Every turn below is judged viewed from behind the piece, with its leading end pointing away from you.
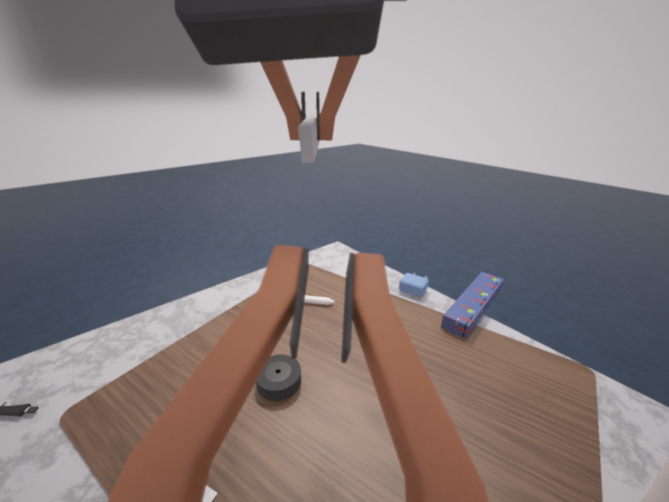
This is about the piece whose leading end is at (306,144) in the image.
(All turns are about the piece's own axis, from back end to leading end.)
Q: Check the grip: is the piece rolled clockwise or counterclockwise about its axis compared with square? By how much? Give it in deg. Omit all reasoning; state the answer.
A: clockwise, 4°
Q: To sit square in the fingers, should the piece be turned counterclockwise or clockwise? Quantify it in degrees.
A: counterclockwise, 4°
